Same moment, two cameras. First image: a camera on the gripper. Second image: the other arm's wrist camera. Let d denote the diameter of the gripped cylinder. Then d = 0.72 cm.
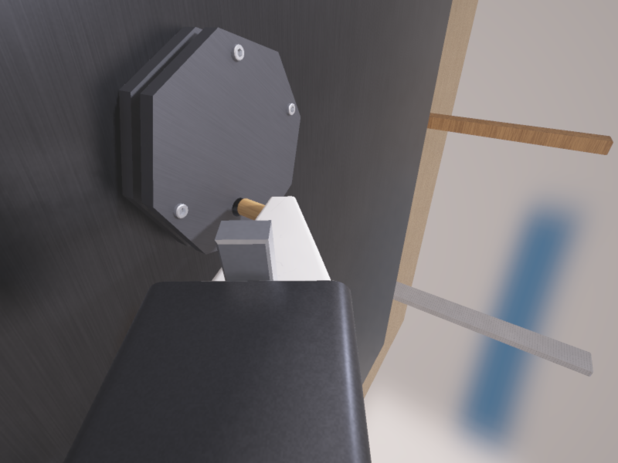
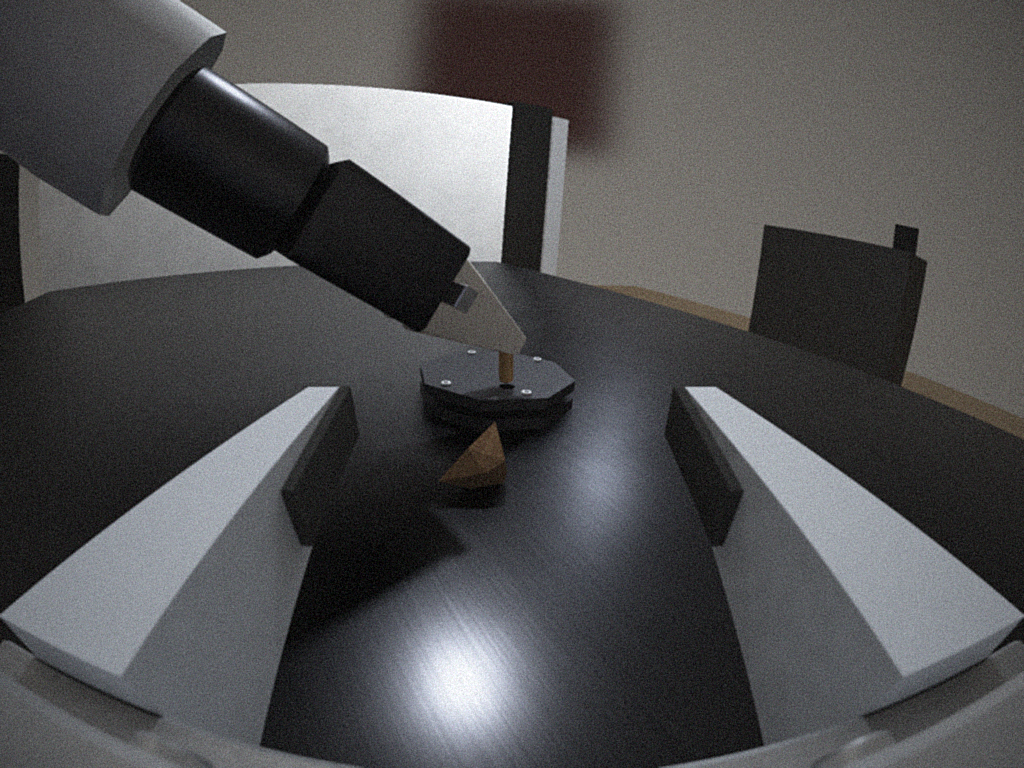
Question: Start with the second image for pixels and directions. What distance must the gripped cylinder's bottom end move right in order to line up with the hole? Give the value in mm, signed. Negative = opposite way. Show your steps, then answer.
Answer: Tip at (506, 381), hole at (507, 386)
Gap along the axis ≈ 2.3 mm
Pushed straight in, it lands at (505, 385)
Its miss has a component of 1.3 px left
Scale that way ≈ 2.02 px/mm
Offset = 1.3 / 2.02 = 0.6 mm
Answer: 0.6
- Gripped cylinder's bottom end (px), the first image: (242, 206)
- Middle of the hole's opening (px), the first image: (238, 207)
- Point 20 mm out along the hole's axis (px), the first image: (277, 220)
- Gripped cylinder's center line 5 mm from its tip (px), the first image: (251, 209)
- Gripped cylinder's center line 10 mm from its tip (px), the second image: (506, 362)
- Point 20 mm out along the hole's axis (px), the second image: (509, 347)
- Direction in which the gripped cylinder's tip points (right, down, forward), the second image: [0.00, 0.93, 0.36]
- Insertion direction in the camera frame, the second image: [-0.07, 0.94, 0.33]
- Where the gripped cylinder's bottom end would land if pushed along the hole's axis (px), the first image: (238, 204)

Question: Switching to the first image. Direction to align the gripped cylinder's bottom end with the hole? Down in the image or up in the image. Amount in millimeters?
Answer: 0.8 mm down

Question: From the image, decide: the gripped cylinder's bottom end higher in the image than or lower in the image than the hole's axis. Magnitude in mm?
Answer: 0.8 mm higher

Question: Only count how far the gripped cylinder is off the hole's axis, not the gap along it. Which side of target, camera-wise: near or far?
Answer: Near.

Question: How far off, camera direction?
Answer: 0.7 mm too close to the camera.
